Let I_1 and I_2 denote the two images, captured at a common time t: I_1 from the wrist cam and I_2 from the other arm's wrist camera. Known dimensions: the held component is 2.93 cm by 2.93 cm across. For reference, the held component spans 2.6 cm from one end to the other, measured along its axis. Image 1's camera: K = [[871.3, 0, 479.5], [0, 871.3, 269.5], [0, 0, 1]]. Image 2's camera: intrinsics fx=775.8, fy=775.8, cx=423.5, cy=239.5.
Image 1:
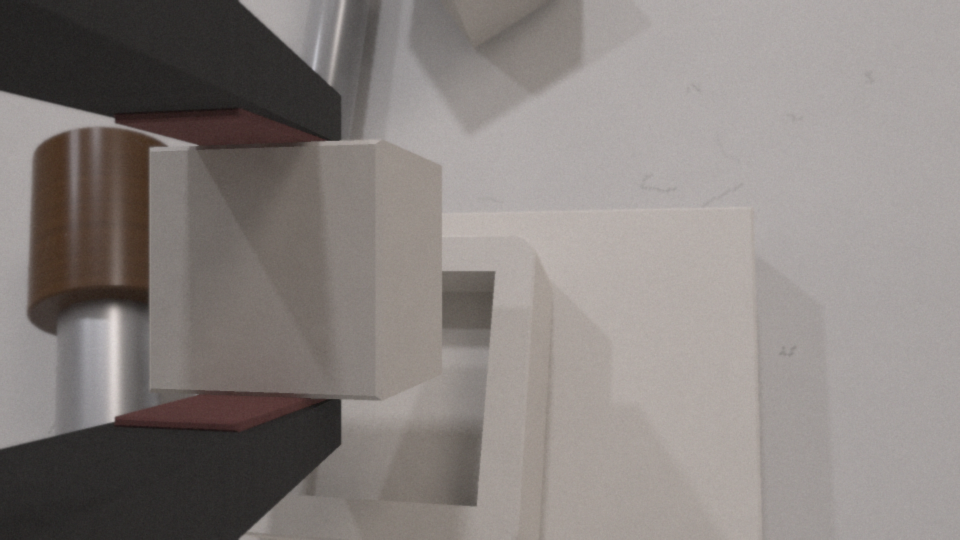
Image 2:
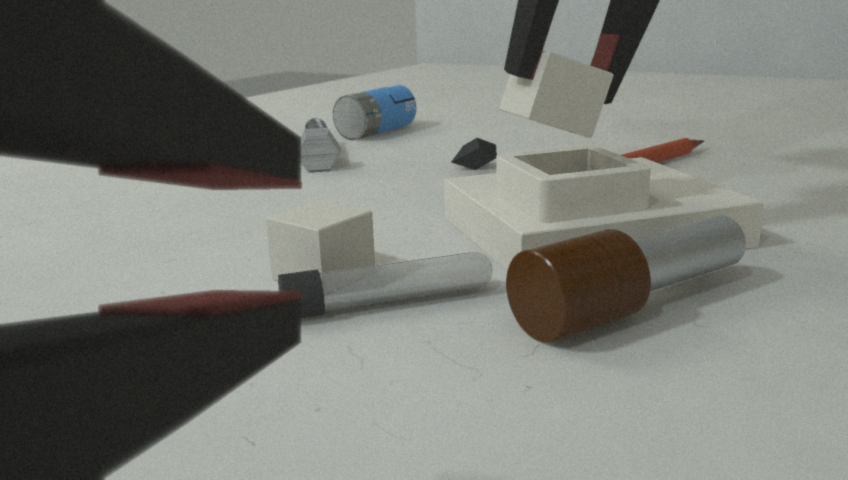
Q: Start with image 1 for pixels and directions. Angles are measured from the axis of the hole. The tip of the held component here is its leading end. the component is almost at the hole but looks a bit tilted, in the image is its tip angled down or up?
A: its tip is angled up.
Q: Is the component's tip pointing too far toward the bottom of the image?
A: No
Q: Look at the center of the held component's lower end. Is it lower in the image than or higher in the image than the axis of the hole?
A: Higher
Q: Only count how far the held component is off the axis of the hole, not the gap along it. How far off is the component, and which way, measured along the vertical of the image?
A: 12.3 mm toward the top
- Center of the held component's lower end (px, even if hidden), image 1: (345, 269)
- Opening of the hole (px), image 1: (374, 380)
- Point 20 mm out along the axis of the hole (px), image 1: (323, 346)
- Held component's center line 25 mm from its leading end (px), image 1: (265, 269)
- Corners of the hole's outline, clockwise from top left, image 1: (286, 271), (495, 270), (476, 506), (249, 492)
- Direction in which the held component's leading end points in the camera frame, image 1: [0.22, 0.00, 0.98]
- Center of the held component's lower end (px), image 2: (543, 124)
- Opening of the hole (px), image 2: (570, 161)
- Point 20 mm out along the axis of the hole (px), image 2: (571, 113)
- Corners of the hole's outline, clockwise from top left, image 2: (512, 156), (588, 148), (632, 166), (549, 175)
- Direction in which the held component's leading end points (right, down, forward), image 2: [-0.29, 0.94, 0.19]
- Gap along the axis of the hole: 16.6 mm
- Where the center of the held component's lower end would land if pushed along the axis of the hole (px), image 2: (543, 163)
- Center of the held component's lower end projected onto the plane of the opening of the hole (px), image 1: (383, 305)
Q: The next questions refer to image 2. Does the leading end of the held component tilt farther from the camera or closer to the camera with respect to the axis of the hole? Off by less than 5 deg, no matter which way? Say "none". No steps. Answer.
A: Closer
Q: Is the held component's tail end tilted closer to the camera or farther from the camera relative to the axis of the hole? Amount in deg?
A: Farther, 10.7 deg
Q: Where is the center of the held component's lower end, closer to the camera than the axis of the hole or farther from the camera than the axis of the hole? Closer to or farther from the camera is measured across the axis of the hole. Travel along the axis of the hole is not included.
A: Closer
